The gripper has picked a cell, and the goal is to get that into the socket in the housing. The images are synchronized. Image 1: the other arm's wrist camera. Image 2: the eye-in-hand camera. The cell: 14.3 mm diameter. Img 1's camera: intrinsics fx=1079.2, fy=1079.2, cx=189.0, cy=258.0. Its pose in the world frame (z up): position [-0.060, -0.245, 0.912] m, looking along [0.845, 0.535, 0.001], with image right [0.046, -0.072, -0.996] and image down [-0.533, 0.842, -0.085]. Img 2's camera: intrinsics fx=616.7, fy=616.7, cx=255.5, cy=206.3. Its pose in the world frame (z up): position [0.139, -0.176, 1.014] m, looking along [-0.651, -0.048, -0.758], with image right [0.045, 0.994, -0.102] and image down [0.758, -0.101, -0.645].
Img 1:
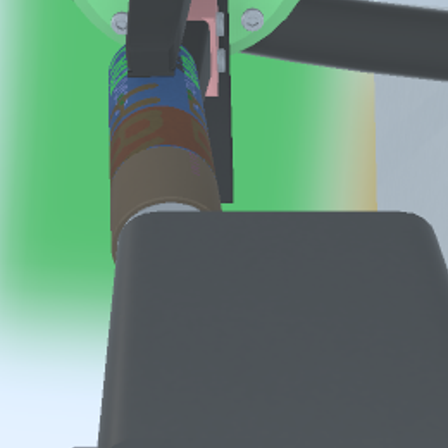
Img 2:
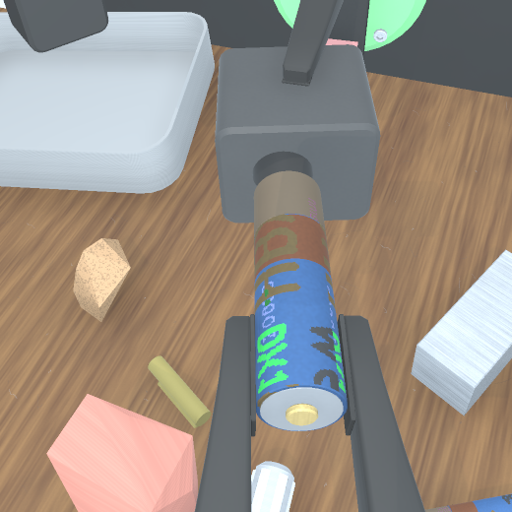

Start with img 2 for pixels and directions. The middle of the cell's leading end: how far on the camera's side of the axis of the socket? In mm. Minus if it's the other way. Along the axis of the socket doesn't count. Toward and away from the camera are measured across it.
+9.3
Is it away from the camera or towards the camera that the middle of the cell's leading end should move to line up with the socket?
Away
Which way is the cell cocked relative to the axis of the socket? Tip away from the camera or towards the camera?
Away
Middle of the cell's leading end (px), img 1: (169, 248)
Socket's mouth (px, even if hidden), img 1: (252, 328)
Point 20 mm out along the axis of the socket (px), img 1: (244, 230)
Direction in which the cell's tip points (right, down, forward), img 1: [0.07, 0.56, -0.83]
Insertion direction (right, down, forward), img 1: [0.00, 0.56, -0.83]
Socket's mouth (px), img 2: (282, 174)
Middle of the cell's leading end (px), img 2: (287, 195)
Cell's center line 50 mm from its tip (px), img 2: (301, 410)
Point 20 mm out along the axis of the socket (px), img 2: (286, 236)
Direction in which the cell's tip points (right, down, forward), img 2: [-0.01, -0.68, 0.73]
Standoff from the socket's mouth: 16.3 mm
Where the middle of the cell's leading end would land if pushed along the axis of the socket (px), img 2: (283, 145)
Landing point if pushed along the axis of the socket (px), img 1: (167, 330)
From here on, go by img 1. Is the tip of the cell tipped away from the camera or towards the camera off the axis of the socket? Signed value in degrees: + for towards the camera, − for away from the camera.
-0.2
